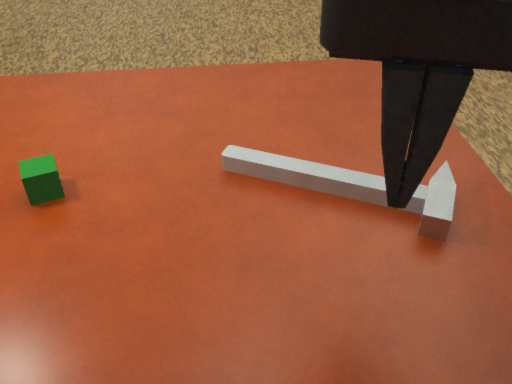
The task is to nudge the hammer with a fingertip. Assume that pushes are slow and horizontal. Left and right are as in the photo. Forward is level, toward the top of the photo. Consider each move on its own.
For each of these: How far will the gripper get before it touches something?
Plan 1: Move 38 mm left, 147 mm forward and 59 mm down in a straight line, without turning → All the way
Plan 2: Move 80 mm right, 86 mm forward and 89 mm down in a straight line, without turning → About 113 mm
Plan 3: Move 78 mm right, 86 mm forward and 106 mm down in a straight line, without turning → About 108 mm
